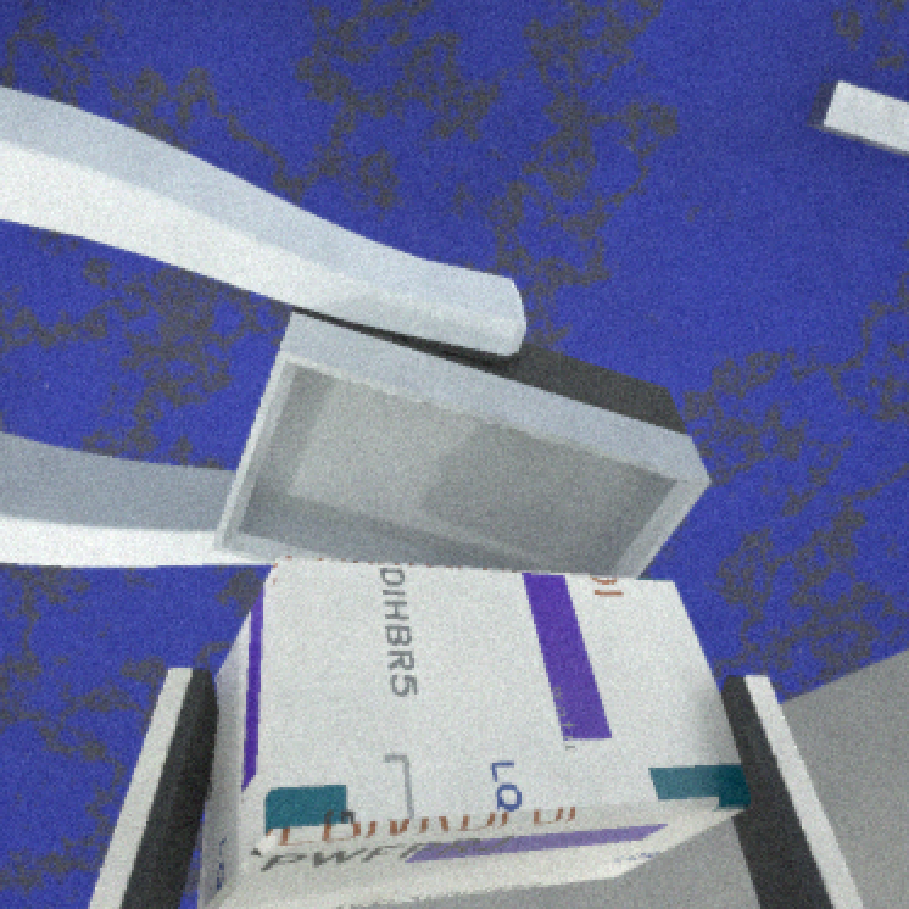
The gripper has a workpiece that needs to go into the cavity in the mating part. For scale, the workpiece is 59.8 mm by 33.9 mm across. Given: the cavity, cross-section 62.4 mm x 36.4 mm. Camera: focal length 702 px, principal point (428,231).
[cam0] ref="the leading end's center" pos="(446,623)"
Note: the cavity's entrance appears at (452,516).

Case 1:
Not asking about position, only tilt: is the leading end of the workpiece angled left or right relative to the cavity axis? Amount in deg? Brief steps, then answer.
Leading end at (446,623)
20 mm back along its center line: (472,789)
If it were straight, that would be at (449,778)
The difference has a component of 23.1 px right
At about 8.04 px/mm, that's 23.1 / 8.04 = 2.9 mm
Its tail end leans asin(2.9 / 20) = 8° that way, so its leading end points left
=> 8° left

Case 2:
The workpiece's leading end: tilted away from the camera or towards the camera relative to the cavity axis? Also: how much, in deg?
12° towards

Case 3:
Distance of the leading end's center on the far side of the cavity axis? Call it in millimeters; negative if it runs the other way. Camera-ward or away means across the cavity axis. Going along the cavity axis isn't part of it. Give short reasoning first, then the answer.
Leading end at (446,623), cavity at (452,516)
Gap along the axis ≈ 12.8 mm
Pushed straight in, it lands at (445,550)
Its miss has a component of 33.1 px away from the camera
Scale that way ≈ 4.33 px/mm
Offset = 33.1 / 4.33 = 7.6 mm
=> 7.6

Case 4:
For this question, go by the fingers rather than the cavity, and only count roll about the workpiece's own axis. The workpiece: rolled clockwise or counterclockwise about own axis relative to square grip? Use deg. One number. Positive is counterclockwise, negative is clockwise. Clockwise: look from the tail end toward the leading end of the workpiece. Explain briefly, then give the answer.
Across its leading end, its midline runs from (249,617) to (609,628)
Square in the fingers, that would run from (246,653) to (634,595)
So it's rolled about 22° clockwise
=> -22

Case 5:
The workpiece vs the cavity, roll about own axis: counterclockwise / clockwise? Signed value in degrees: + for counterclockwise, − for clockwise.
-1

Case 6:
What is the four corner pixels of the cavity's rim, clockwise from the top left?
(295,374), (681,490), (577,630), (234,541)

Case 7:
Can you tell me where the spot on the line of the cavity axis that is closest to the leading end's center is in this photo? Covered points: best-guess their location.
(454,589)
